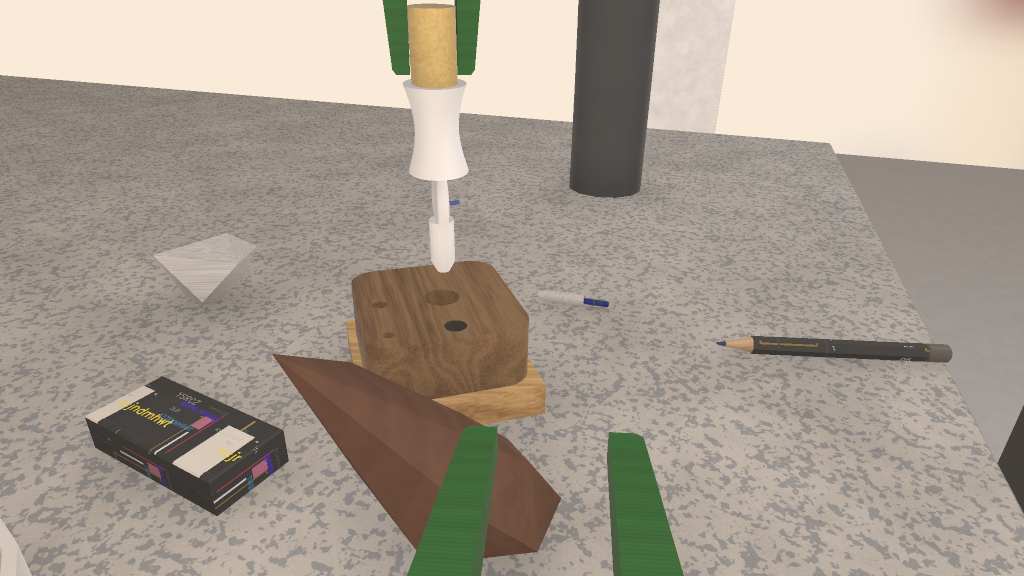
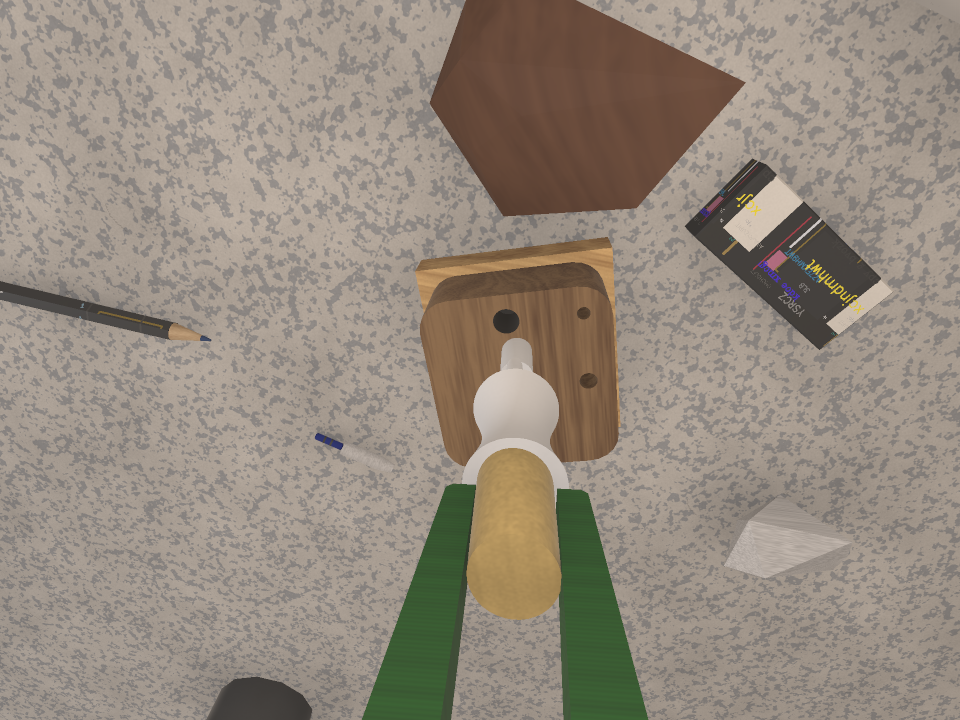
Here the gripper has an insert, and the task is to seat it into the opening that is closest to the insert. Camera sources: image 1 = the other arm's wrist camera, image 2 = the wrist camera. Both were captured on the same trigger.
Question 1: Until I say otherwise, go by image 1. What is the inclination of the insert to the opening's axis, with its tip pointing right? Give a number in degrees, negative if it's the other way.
1

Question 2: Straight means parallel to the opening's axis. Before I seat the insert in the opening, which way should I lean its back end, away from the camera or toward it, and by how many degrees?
Away from the camera, by 3 degrees.

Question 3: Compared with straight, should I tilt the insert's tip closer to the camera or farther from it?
Closer to the camera.

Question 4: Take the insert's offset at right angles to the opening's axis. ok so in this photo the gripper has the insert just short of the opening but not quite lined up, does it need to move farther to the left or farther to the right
farther to the right

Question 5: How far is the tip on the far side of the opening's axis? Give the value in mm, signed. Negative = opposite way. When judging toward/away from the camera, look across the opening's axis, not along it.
-3.9

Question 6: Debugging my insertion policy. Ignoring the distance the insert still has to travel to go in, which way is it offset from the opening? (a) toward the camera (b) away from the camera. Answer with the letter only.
a
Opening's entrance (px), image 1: (455, 325)
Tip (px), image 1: (443, 269)
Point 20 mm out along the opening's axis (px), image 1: (454, 280)
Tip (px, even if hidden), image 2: (516, 346)
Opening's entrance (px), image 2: (506, 321)
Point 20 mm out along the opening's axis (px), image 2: (503, 347)
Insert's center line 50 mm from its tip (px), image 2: (515, 436)
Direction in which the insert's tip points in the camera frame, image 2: [0.06, -0.42, 0.90]
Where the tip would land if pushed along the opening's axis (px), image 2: (518, 312)
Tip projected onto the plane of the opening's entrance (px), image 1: (445, 330)

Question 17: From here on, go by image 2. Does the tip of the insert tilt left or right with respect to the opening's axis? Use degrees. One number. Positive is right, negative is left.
-1
